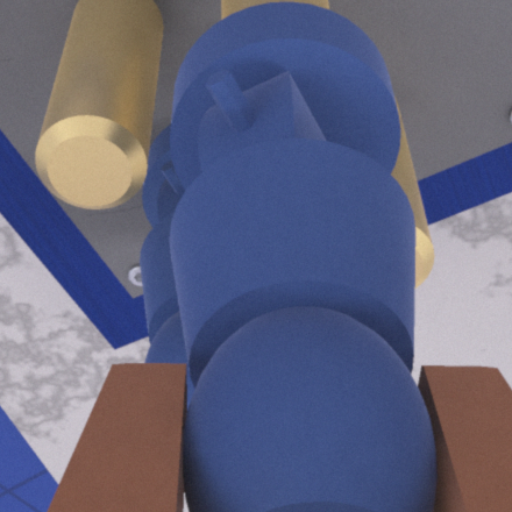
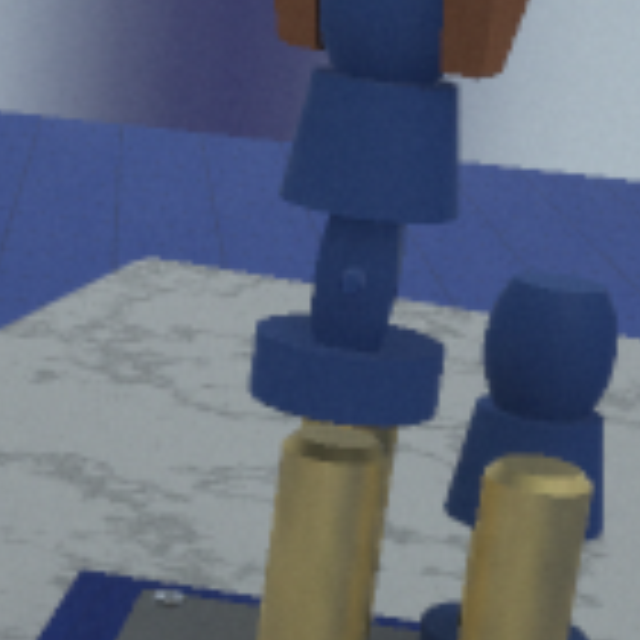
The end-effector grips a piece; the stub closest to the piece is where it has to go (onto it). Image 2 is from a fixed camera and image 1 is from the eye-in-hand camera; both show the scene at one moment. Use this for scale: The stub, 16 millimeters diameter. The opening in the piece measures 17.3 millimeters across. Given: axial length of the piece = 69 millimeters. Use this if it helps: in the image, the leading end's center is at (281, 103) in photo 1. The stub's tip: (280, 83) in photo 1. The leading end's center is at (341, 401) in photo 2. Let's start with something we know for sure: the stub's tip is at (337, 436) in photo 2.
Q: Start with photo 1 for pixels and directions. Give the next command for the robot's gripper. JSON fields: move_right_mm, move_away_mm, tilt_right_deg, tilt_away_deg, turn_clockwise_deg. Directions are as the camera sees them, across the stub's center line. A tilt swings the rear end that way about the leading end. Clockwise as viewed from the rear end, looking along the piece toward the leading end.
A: {"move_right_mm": 0.0, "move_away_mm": 0.0, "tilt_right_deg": 0, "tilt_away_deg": 0, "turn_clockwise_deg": 0}
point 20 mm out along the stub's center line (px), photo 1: (286, 167)
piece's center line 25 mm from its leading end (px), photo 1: (290, 219)
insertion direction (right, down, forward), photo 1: [0.00, -0.65, 0.76]
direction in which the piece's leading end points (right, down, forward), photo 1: [0.00, -0.65, 0.76]
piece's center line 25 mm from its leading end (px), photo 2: (364, 235)
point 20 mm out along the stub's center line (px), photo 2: (355, 304)
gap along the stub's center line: 5.3 mm
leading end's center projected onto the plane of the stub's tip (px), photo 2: (337, 436)
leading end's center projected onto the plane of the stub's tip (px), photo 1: (280, 83)
